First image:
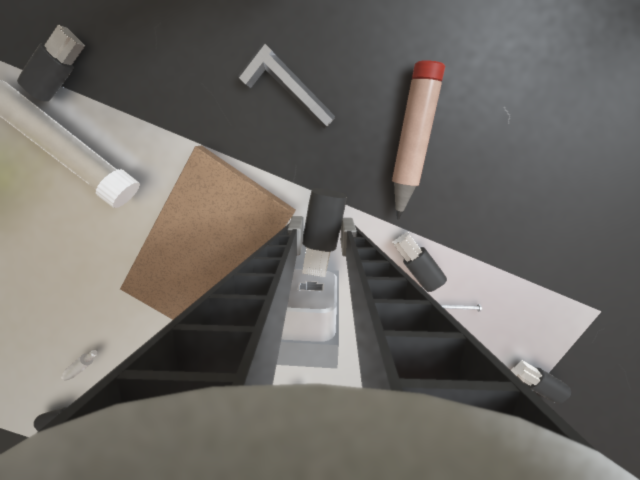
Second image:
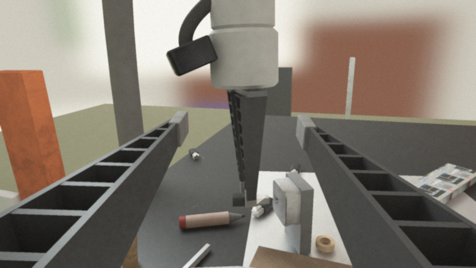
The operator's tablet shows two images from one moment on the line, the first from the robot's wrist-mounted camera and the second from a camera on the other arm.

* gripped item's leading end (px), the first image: (313, 272)
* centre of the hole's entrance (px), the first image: (311, 286)
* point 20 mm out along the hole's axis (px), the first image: (311, 251)
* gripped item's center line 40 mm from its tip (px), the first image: (328, 196)
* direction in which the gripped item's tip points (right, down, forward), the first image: [-0.17, 0.91, 0.38]
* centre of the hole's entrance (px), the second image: (276, 199)
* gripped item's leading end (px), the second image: (268, 198)
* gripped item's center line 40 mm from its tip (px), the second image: (233, 199)
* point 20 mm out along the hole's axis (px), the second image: (259, 201)
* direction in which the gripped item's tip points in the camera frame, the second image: [1.00, -0.02, 0.08]
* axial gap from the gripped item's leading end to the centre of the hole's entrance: 8.9 mm
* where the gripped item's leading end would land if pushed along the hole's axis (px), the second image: (275, 197)
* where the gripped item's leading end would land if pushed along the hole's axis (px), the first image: (313, 288)
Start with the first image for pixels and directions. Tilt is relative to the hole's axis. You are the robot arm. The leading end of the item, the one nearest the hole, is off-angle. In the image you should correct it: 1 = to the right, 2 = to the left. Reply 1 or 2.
1
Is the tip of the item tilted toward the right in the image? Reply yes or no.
no
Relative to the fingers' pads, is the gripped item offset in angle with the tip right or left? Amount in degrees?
left, 8.6°
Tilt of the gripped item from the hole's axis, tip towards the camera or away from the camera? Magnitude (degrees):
away, 2.6°
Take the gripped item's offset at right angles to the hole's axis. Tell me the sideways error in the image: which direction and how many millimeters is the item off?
Right, 1.3 mm
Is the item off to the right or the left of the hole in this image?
The right
